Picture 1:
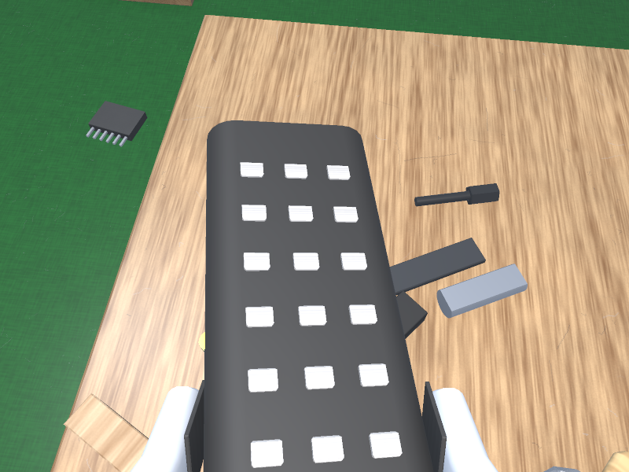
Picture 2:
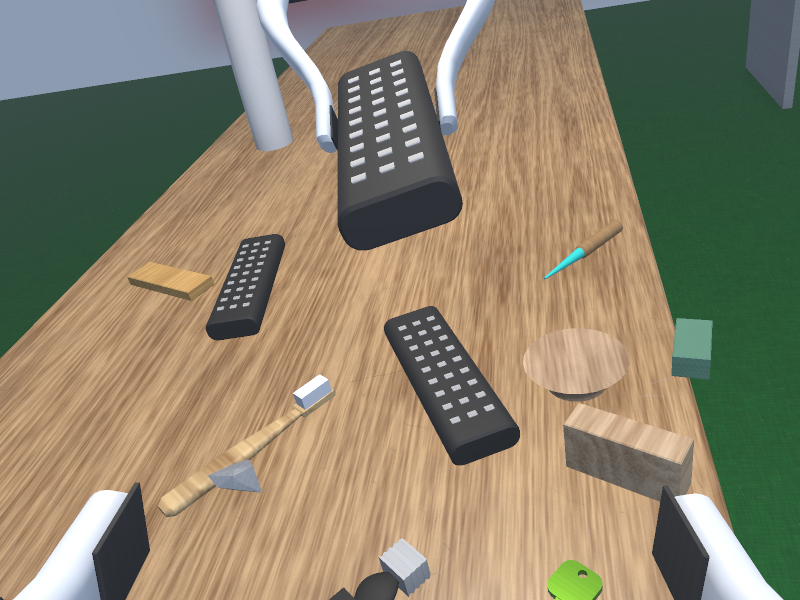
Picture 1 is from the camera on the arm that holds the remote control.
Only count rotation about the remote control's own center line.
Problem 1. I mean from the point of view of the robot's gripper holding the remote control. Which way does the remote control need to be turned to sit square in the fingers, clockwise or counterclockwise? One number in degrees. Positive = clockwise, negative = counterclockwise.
-9
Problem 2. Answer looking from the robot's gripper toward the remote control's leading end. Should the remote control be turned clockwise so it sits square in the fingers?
No
